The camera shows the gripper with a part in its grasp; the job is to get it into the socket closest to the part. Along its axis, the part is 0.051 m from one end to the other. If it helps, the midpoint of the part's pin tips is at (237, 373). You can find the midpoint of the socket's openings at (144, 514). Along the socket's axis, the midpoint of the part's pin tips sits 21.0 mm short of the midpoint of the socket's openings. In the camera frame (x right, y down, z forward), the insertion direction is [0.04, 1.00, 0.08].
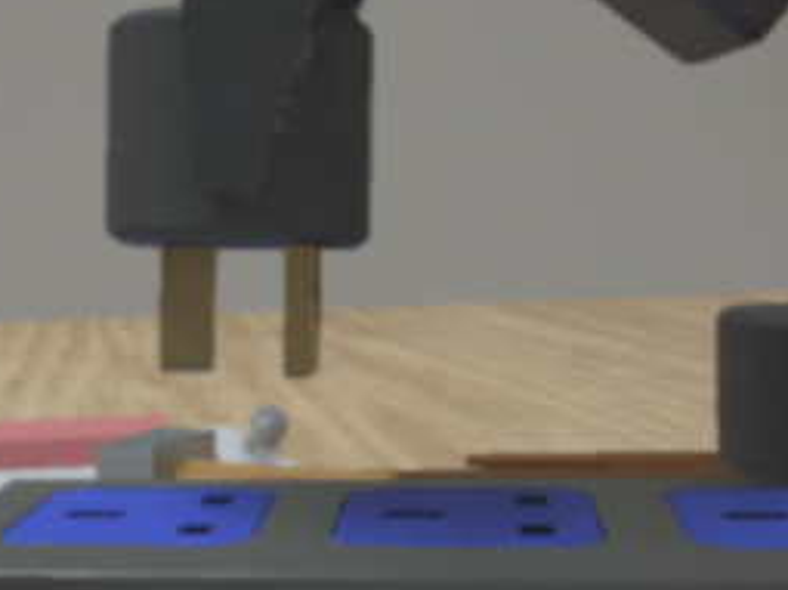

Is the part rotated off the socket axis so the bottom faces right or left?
Left
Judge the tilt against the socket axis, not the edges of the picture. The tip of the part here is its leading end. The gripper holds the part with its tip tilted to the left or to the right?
The tip is tilted to the left.
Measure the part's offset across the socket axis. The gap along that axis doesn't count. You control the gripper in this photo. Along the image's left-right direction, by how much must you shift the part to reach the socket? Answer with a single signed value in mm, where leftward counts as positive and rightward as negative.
+15 mm
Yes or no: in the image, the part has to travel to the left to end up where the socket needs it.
Yes
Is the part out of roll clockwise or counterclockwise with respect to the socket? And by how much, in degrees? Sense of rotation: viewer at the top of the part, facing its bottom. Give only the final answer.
Counterclockwise, 2 degrees
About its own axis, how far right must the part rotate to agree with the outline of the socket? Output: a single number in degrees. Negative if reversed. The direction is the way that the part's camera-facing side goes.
-2
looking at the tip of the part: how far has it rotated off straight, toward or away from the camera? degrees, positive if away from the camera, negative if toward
-4°
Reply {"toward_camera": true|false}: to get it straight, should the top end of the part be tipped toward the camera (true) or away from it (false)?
{"toward_camera": true}
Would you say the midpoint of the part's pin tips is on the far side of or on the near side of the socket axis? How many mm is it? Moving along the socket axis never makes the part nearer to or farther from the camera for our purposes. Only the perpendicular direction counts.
Unclear from this view: probably between 5 mm to the near side and 6 mm to the far side. A closer look or another angle would help.
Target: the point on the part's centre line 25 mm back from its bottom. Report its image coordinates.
(240, 203)
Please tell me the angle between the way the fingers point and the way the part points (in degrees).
12 degrees
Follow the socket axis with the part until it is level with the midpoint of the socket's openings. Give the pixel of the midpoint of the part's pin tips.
(242, 513)
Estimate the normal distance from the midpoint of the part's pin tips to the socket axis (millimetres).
15 mm
